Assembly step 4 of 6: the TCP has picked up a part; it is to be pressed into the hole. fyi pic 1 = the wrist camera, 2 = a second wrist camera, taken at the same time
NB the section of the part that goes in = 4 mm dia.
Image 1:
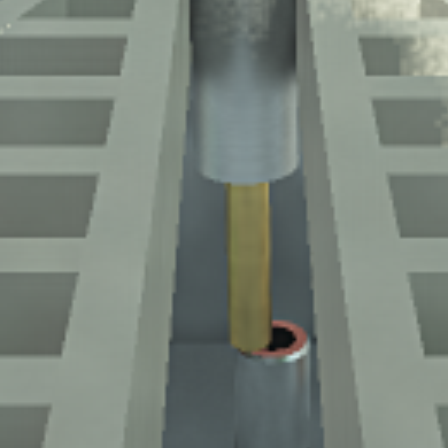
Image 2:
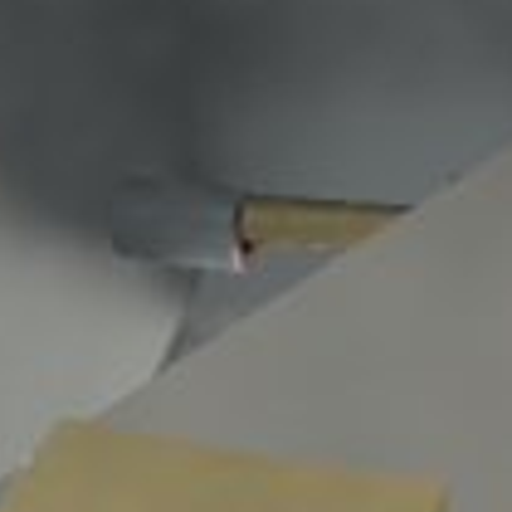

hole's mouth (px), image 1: [272, 338]
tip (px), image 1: [250, 344]
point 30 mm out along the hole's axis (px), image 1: [273, 30]
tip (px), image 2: [243, 217]
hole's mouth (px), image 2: [248, 230]
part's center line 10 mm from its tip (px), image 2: [358, 226]
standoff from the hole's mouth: 0 mm
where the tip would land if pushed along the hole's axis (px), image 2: [241, 217]
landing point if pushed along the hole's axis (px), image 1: [250, 346]

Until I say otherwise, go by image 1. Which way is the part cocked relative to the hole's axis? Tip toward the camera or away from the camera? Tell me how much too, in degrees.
0°

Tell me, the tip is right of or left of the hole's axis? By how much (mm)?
left, 2 mm

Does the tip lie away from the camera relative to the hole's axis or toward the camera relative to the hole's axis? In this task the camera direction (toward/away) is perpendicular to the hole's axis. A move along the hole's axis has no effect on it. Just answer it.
toward

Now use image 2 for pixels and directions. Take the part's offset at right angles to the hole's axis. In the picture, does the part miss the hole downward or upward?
It misses upward in the picture.

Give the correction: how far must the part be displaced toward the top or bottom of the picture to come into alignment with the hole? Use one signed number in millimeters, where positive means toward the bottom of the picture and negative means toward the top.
+1 mm
